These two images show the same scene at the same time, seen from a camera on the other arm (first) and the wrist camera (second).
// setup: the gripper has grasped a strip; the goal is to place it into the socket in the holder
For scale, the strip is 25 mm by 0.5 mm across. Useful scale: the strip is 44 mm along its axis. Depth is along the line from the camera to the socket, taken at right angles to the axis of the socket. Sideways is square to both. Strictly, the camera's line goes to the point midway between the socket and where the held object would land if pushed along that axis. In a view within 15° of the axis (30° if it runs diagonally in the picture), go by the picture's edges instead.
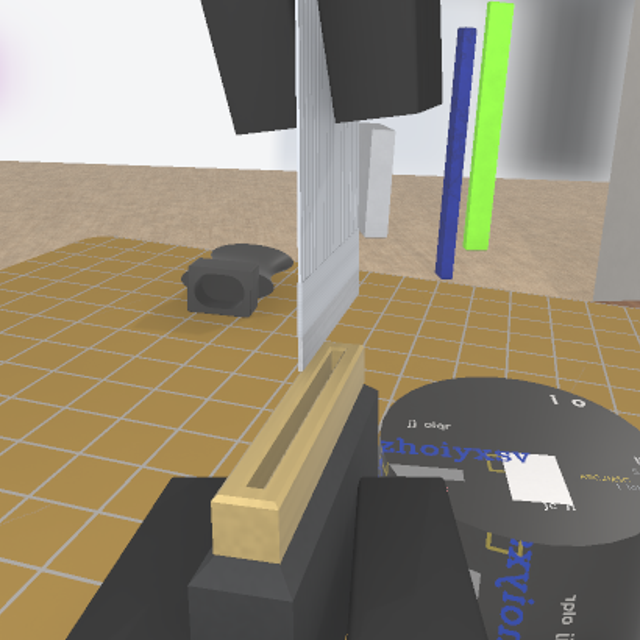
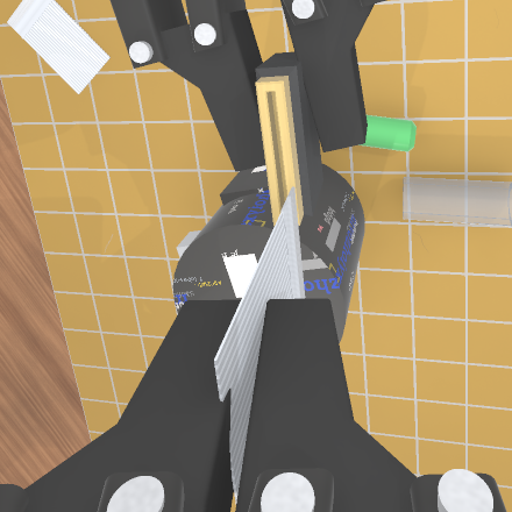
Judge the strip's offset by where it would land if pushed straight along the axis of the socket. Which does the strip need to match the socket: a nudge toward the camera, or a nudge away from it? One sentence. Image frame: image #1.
It needs a nudge toward the camera.

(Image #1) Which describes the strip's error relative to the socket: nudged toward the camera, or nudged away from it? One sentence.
It's nudged away from the camera.

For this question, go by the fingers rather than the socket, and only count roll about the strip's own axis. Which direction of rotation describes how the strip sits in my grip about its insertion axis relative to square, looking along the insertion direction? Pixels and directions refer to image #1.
Counterclockwise

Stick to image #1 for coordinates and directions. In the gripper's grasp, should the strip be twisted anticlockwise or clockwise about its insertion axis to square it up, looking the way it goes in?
Clockwise

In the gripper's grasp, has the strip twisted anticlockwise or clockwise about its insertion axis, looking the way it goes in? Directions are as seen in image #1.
Anticlockwise

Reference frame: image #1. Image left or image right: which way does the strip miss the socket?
Image right

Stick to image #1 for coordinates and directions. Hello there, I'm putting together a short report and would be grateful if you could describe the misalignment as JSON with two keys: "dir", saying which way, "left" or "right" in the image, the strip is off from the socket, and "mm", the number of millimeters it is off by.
{"dir": "right", "mm": 3}
